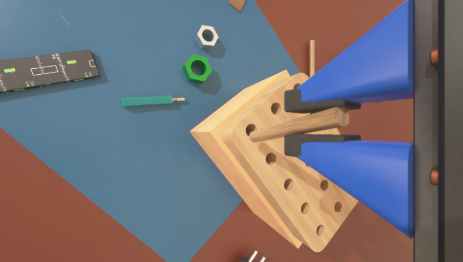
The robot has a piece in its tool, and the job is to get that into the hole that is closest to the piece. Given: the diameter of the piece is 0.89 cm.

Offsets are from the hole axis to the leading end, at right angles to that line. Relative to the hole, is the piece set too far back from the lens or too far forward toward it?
Too far forward toward the lens, 3.0 mm.

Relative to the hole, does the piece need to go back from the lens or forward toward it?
Back from the lens, 3.0 mm.

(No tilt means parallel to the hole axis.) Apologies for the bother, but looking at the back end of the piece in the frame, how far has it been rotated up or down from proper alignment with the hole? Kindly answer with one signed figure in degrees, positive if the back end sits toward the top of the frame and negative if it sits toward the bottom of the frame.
+8°

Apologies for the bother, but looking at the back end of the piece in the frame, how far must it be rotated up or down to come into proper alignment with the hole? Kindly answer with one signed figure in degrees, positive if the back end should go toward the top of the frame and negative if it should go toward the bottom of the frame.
-8°

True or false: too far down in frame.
True

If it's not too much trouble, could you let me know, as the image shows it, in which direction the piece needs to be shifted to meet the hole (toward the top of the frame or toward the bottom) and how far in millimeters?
Toward the top of the frame, 5.0 mm

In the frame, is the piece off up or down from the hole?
down
